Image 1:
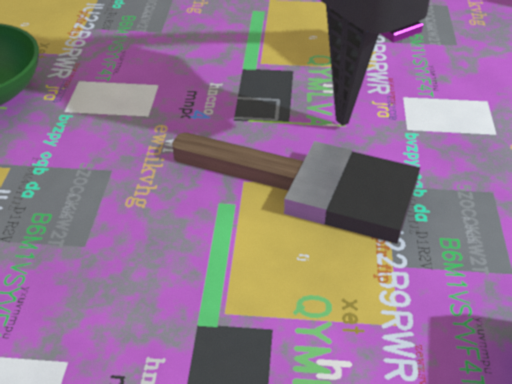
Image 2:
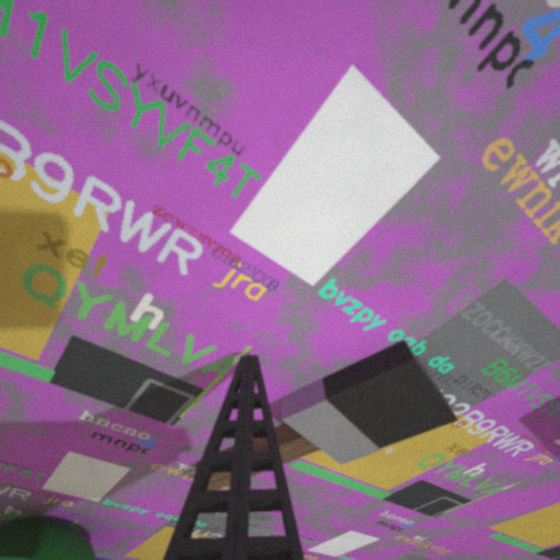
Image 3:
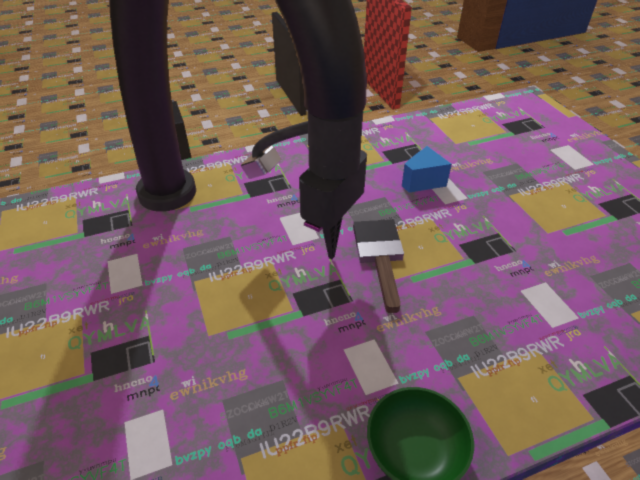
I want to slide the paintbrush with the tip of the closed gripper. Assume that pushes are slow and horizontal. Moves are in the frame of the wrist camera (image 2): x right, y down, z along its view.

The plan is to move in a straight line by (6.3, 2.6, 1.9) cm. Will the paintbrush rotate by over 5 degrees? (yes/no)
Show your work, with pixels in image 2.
The push goes from (249, 359) to (374, 399).
In image 2, it goes mostly right.
The center of mass is at (326, 426).
The push's line passes above the center of mass.
Pushing right, above the center of mass, turns it clockwise.
Answer: yes
